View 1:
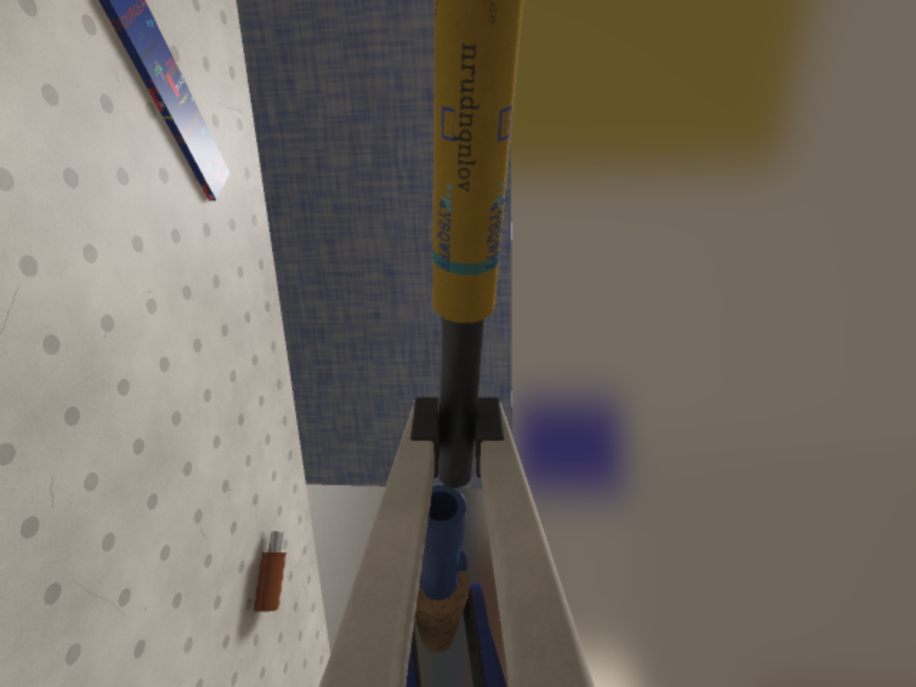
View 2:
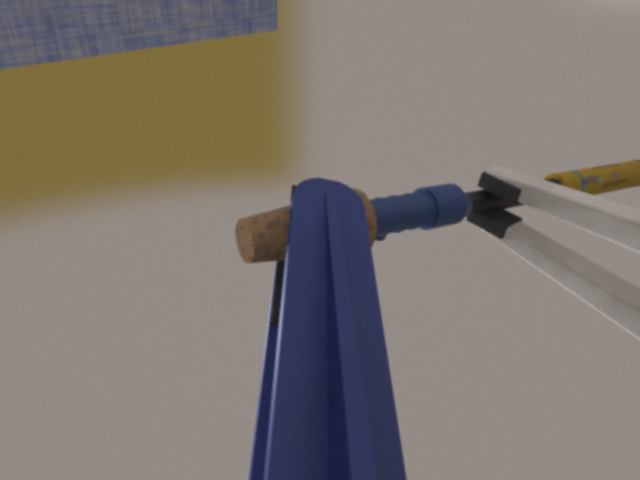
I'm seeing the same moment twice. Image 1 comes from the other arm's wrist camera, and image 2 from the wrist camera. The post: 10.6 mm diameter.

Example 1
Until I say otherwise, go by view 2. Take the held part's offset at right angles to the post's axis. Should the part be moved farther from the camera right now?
Yes
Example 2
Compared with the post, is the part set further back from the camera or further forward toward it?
Further forward
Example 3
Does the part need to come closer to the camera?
No.
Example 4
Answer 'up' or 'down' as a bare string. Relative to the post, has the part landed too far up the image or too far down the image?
up
